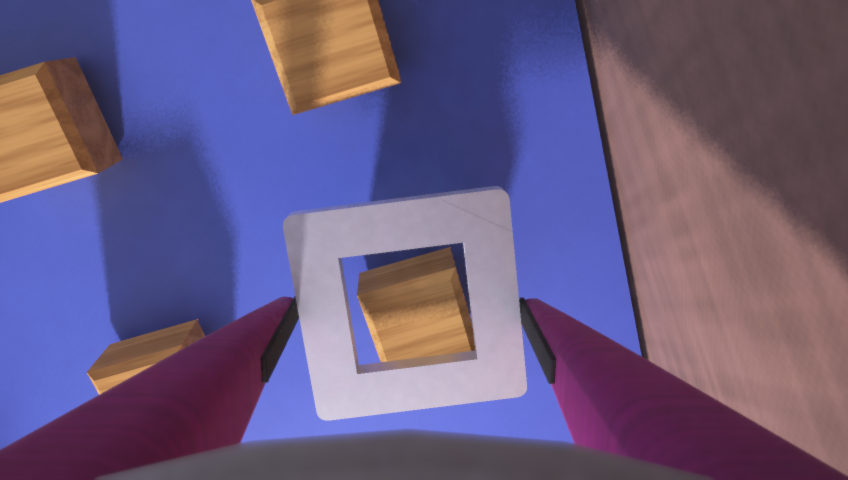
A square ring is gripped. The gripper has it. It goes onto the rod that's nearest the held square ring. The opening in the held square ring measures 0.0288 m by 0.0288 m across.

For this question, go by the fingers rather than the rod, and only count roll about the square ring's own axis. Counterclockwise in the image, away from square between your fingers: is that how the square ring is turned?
Yes
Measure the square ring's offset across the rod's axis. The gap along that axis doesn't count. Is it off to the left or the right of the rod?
left
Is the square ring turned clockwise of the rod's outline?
Yes.
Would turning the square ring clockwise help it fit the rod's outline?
No.
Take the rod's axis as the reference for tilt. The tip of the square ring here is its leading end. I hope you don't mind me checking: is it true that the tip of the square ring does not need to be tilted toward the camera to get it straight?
No
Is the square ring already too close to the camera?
Yes
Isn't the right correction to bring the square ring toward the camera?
No
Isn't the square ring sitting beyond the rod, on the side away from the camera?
No
